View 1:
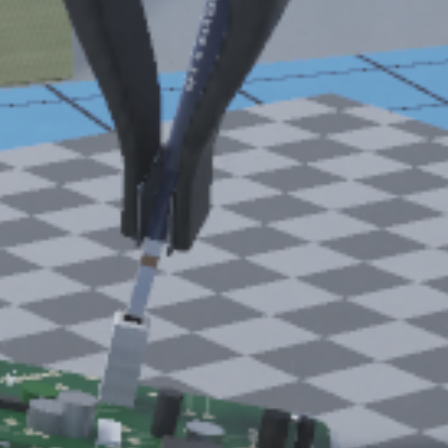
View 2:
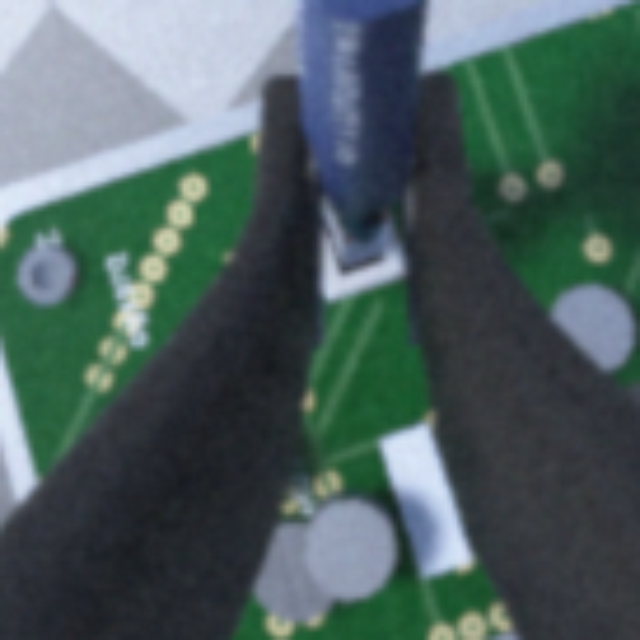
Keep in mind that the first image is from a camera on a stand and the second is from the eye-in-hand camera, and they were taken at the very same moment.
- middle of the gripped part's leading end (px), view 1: (134, 315)
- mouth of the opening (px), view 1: (132, 319)
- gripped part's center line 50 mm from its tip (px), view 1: (209, 48)
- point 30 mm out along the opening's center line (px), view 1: (166, 160)
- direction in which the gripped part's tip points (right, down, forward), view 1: [-0.26, 0.95, -0.16]
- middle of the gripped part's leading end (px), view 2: (353, 234)
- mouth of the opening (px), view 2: (352, 238)
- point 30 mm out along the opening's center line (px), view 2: (352, 257)
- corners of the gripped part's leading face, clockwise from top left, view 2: (325, 213), (362, 200), (380, 255), (343, 268)
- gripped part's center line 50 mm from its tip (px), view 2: (356, 47)
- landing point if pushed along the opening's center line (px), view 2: (353, 234)
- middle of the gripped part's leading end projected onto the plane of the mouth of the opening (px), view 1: (133, 318)
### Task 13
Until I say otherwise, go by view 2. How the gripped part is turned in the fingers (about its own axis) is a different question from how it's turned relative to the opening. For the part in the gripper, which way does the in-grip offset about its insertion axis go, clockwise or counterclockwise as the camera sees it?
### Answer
counterclockwise
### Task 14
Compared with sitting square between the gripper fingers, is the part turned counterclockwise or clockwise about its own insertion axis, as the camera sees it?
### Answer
Counterclockwise
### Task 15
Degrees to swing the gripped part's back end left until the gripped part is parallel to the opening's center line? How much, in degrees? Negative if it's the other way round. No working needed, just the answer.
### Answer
0
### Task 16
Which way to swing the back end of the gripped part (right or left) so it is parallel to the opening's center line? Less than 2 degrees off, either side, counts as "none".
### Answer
none
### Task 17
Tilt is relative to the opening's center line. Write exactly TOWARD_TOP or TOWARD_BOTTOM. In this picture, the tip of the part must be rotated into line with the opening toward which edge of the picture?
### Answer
TOWARD_TOP
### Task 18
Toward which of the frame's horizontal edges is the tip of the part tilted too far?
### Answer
Toward the bottom edge
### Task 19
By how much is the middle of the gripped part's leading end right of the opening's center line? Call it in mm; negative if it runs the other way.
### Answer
0.0
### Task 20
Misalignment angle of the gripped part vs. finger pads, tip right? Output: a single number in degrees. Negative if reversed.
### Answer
-1
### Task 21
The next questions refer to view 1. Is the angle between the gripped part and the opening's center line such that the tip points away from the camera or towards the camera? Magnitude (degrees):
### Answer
towards, 13 degrees
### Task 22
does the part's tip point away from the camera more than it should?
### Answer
no
